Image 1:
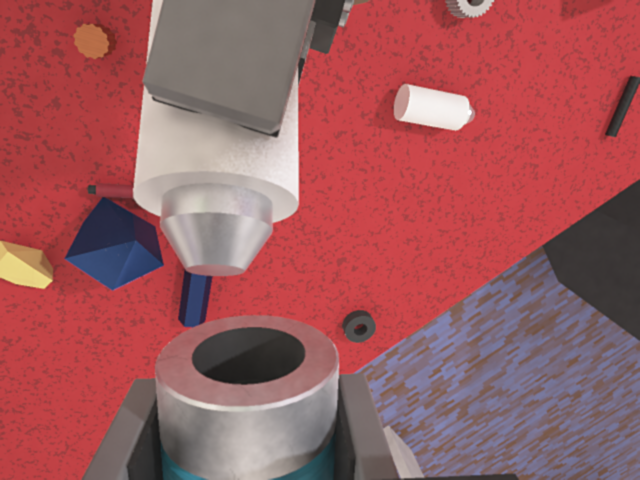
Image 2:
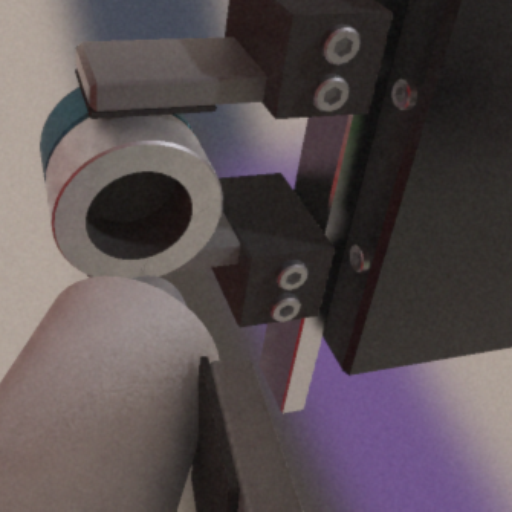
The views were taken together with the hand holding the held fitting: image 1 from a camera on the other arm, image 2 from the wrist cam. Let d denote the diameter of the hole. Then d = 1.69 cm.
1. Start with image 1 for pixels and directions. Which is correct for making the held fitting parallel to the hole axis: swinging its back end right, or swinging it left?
left
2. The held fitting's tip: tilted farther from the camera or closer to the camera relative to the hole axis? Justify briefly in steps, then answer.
If it were straight, the held fitting would be seen about 71° from end-on
It's seen about 101° from end-on
Its back end leans 101 - 71 = 30° farther from the camera, so its tip points closer to the camera
Answer: closer
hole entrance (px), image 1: (249, 352)
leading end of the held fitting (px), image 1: (215, 270)
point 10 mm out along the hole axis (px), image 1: (248, 290)
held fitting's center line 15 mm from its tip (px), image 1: (220, 172)
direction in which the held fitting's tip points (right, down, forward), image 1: [0.01, 0.96, -0.26]
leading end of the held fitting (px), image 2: (155, 298)
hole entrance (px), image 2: (140, 217)
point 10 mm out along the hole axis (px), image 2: (154, 259)
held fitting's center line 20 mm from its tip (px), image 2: (102, 410)
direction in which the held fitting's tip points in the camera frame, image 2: [0.29, -0.47, 0.83]
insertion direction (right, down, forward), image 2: [-0.24, -0.51, 0.83]
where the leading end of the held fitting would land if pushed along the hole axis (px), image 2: (137, 241)
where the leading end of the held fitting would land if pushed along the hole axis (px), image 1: (218, 352)
